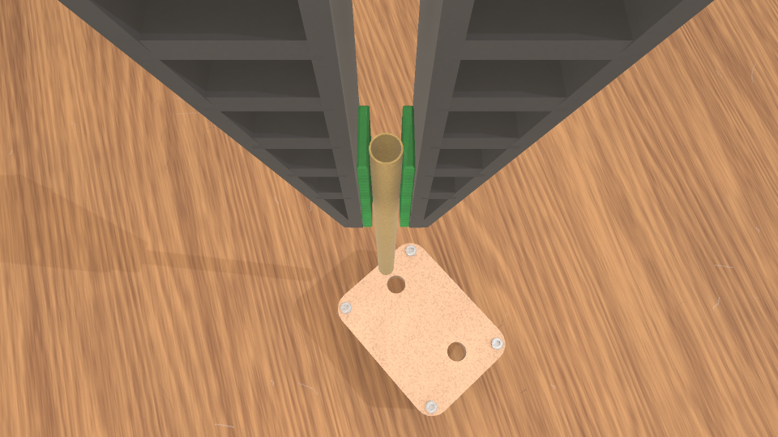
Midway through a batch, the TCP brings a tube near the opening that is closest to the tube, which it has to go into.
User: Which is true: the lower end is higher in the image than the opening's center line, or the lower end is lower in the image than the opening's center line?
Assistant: higher
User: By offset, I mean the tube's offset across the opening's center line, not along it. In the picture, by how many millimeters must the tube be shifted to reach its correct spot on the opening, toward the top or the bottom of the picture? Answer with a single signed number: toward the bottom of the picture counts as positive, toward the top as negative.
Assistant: +5.2 mm
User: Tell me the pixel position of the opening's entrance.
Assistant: (396, 284)
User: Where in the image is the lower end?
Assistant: (386, 267)
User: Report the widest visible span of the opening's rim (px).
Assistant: 18
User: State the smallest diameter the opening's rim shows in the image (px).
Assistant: 18
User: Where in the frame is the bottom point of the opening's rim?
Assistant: (396, 293)
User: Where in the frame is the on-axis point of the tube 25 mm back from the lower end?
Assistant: (386, 256)
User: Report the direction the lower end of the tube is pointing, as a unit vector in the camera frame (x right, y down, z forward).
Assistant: [0.00, 0.27, 0.96]
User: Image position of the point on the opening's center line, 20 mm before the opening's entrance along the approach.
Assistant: (397, 277)
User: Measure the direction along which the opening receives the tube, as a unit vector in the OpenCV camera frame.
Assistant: [0.00, 0.27, 0.96]
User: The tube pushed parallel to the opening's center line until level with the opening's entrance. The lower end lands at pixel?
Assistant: (386, 274)
